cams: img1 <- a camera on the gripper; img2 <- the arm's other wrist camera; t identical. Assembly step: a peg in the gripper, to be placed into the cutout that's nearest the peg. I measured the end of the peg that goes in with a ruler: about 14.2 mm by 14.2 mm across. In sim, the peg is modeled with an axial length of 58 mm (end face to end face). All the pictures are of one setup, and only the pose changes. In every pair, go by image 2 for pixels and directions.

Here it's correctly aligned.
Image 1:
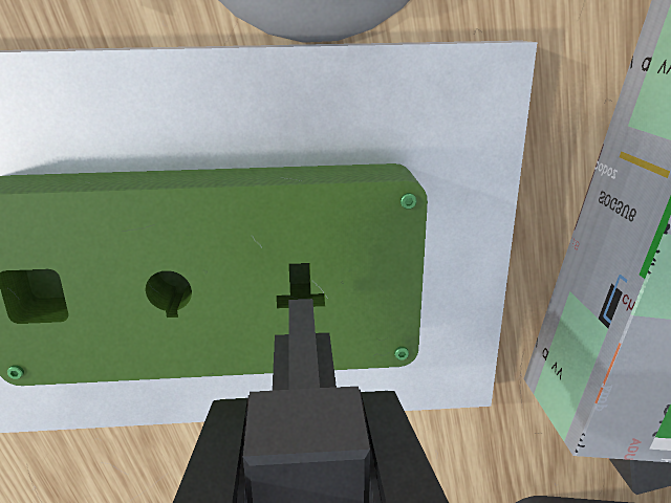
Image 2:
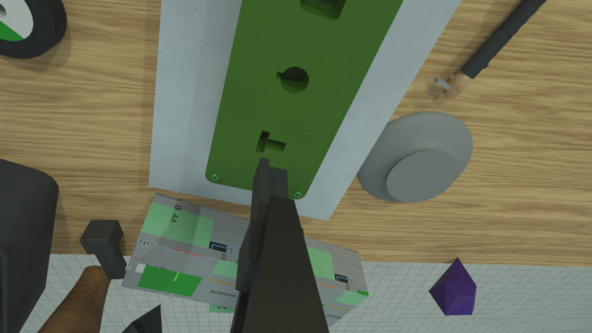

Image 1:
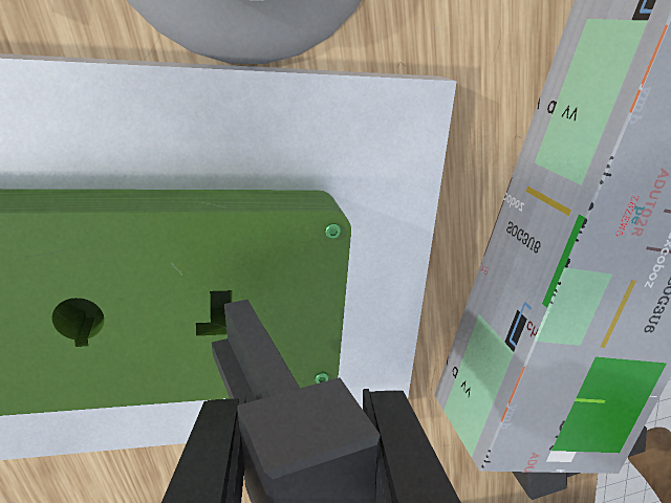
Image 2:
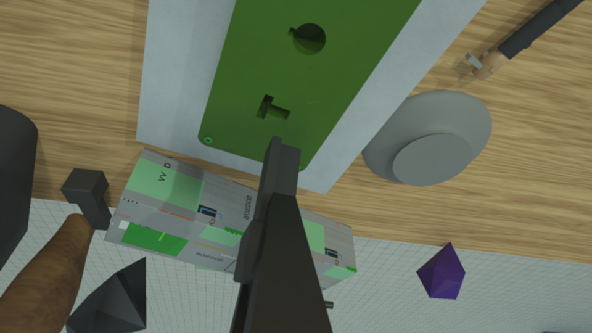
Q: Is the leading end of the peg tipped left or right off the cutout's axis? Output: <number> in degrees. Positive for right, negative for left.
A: 4
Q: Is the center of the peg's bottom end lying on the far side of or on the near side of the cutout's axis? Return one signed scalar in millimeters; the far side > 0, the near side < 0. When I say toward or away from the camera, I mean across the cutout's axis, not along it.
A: 5.5
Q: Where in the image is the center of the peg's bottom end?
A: (284, 147)
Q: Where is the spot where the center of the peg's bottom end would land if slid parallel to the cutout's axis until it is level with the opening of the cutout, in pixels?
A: (285, 120)
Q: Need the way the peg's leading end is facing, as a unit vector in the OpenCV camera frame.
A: [0.10, -0.84, 0.53]

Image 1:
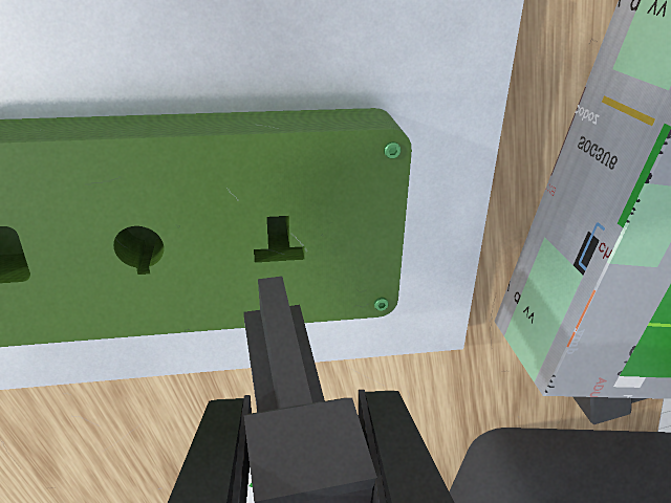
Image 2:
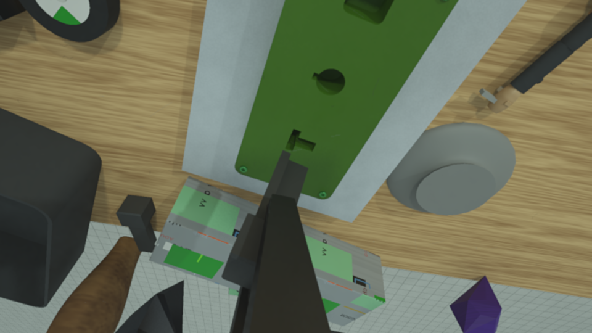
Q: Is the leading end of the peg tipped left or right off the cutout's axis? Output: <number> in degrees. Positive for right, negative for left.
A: 8
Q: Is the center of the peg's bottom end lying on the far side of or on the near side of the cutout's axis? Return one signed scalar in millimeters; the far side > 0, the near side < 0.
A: -4.3
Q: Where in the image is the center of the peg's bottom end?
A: (292, 164)
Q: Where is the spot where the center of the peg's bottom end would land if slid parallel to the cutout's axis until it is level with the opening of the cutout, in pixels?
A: (297, 136)
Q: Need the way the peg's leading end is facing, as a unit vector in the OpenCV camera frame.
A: [0.24, -0.67, 0.70]

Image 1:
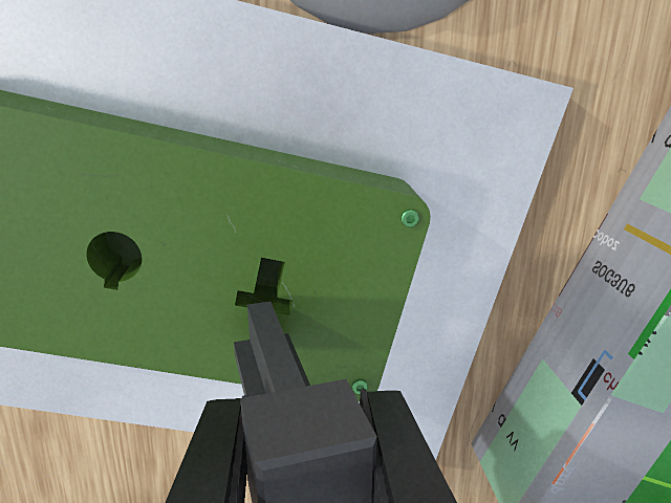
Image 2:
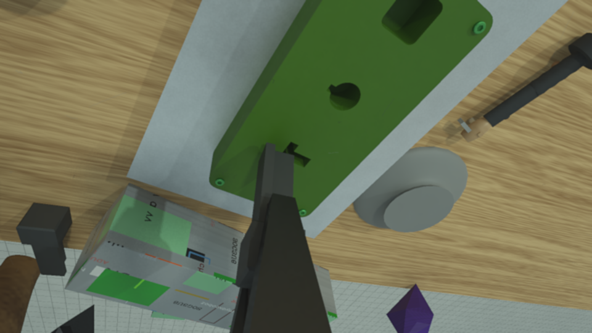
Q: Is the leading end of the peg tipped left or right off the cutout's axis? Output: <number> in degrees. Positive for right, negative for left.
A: 7
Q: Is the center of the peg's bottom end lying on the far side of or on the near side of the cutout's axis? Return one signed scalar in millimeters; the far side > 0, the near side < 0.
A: -6.0
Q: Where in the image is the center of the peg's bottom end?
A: (277, 154)
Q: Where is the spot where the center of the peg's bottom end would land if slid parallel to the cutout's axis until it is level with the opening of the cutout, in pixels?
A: (277, 150)
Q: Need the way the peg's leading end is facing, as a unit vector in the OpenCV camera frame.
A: [0.02, -0.79, 0.62]

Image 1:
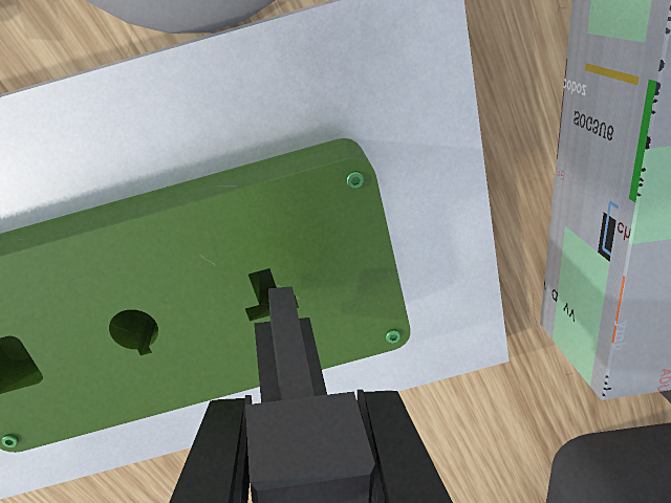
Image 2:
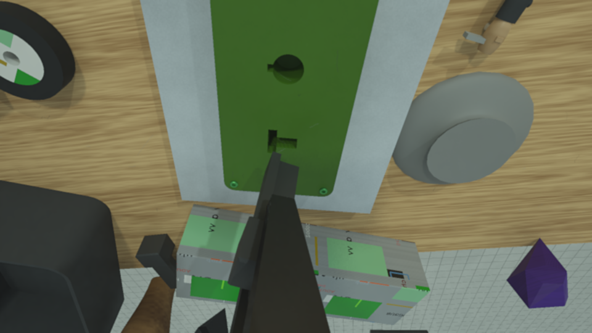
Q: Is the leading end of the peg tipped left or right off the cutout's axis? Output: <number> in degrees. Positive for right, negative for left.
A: 5
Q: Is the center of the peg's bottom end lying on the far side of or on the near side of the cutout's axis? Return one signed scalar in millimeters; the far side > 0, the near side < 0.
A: 4.1
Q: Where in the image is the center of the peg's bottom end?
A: (283, 165)
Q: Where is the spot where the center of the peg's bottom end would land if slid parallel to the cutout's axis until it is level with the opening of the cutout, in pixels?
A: (284, 149)
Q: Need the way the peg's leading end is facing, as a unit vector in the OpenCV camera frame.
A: [0.11, -0.68, 0.73]
